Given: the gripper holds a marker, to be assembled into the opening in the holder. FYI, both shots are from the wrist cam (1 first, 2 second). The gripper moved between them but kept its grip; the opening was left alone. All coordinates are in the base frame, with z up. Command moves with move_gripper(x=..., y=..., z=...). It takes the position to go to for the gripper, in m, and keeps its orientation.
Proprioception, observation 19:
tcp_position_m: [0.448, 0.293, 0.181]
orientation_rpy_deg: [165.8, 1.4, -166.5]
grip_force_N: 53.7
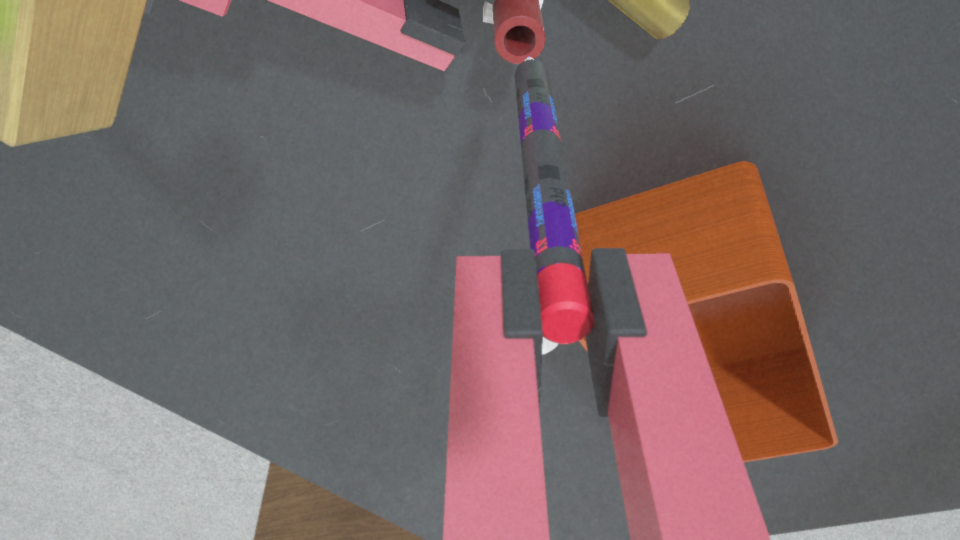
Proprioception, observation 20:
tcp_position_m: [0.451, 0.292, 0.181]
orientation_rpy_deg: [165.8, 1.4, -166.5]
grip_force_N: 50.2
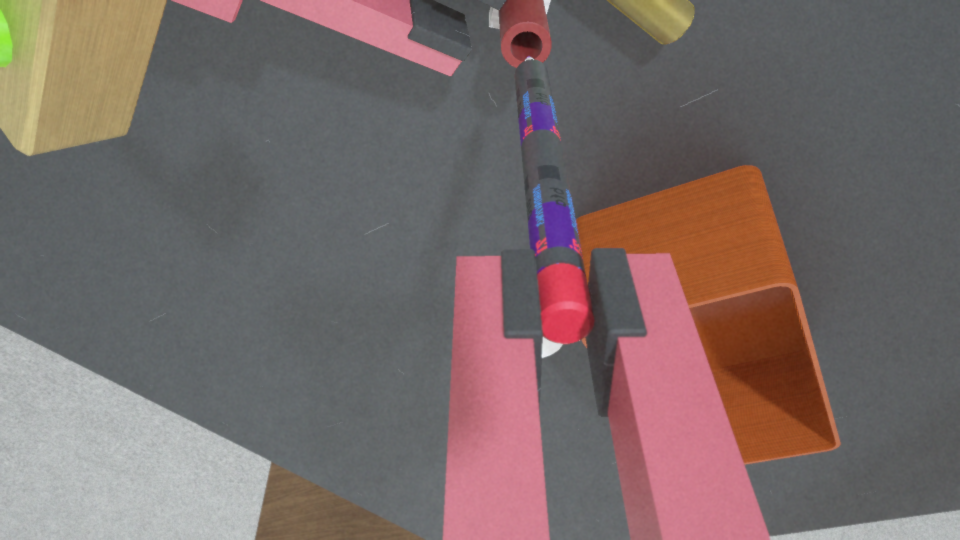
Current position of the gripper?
[0.451, 0.292, 0.181]
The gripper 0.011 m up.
move_gripper(x=0.451, y=0.292, z=0.192)
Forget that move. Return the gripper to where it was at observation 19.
move_gripper(x=0.448, y=0.293, z=0.181)
